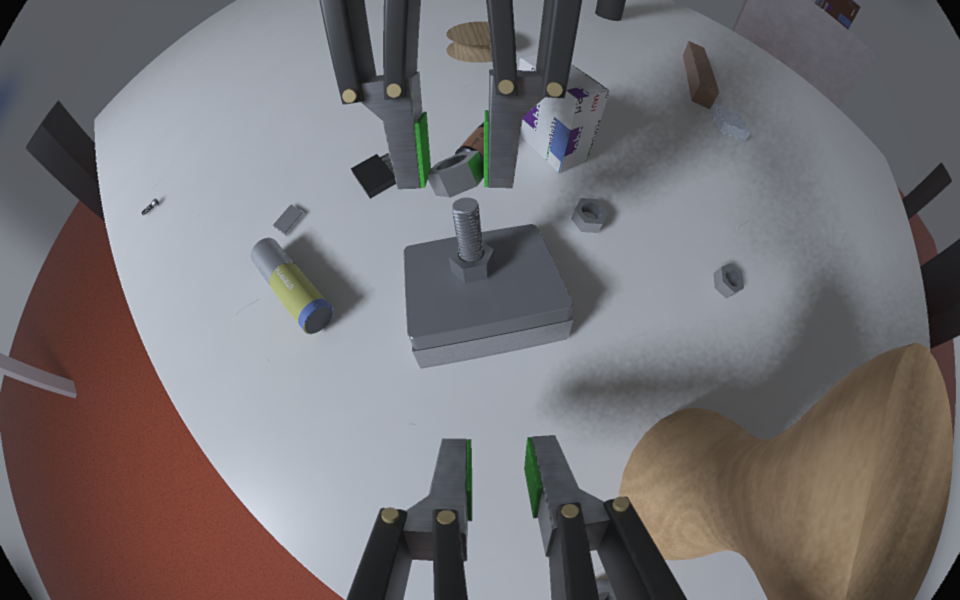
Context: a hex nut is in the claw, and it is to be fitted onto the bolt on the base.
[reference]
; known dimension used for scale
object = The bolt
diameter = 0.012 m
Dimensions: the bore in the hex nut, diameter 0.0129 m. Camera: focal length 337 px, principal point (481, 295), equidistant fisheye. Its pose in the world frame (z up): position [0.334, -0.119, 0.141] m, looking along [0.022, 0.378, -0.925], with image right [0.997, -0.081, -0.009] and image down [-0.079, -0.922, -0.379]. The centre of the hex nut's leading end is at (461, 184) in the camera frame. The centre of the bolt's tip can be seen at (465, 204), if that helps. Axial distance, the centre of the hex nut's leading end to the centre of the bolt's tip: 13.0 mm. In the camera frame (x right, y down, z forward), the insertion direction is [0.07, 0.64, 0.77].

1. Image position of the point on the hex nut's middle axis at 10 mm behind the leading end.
(451, 162)
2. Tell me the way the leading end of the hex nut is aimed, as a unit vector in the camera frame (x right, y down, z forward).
[0.36, 0.73, 0.59]
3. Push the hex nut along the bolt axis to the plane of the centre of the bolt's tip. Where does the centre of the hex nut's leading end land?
(464, 211)
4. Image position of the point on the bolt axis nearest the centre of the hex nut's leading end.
(461, 178)
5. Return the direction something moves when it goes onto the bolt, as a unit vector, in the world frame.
[0.04, -0.30, -0.95]
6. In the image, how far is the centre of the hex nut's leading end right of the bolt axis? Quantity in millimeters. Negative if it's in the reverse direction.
0
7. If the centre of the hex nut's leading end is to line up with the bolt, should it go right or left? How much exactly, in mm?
0 mm
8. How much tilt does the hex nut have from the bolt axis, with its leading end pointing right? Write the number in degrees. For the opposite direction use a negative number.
16
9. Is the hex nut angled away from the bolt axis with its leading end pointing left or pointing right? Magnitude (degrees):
right, 16°
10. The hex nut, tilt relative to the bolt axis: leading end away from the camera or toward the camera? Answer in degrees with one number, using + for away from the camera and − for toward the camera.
-13
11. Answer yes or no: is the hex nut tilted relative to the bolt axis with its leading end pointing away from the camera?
no
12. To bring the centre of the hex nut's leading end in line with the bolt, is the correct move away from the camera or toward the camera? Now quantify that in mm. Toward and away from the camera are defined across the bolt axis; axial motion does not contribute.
away, 5 mm
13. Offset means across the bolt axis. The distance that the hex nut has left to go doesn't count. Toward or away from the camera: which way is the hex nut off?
Toward the camera
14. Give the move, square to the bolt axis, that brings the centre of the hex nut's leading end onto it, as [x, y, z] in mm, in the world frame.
[0.3, 4.7, -1.5]
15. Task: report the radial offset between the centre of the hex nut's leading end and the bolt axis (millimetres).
5 mm
